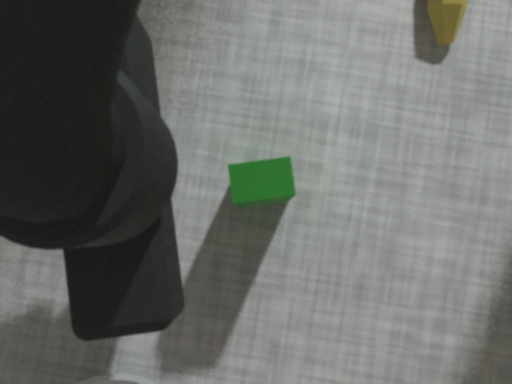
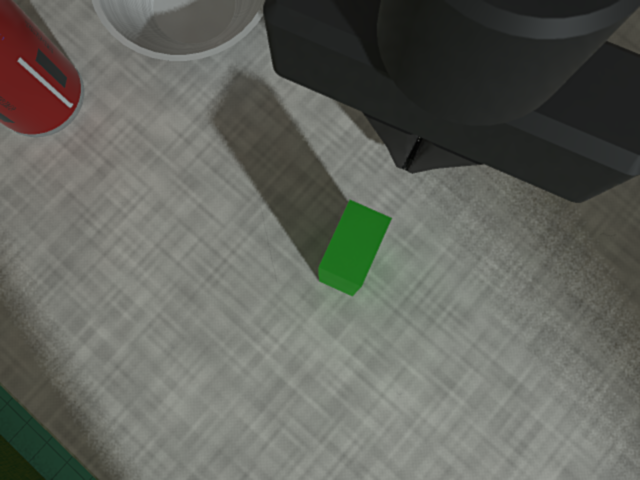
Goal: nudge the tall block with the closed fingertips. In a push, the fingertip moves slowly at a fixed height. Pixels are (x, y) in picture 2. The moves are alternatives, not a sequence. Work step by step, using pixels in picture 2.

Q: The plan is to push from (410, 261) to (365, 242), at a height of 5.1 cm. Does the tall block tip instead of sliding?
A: Center of mass: (351, 253)
The push is 5.1 cm up, and the edge of the base is 1.1 cm past the center of mass.
Tipping takes table friction over about 0.2, and most tables have more.
Answer: Yes.

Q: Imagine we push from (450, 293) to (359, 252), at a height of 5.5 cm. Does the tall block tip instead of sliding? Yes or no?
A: Center of mass: (351, 253)
The push is 5.5 cm up, and the edge of the base is 1.0 cm past the center of mass.
Tipping takes table friction over about 0.2, and most tables have more.
Answer: Yes
